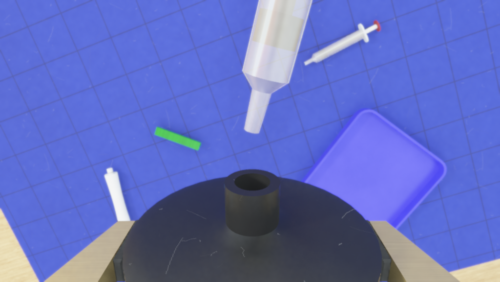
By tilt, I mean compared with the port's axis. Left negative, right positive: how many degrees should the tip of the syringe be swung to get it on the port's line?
14°
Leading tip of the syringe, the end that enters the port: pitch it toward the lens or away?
Away
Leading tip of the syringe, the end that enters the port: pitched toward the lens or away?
Toward the lens
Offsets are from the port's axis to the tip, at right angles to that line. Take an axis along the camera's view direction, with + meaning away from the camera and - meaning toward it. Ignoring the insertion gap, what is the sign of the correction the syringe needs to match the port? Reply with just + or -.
-
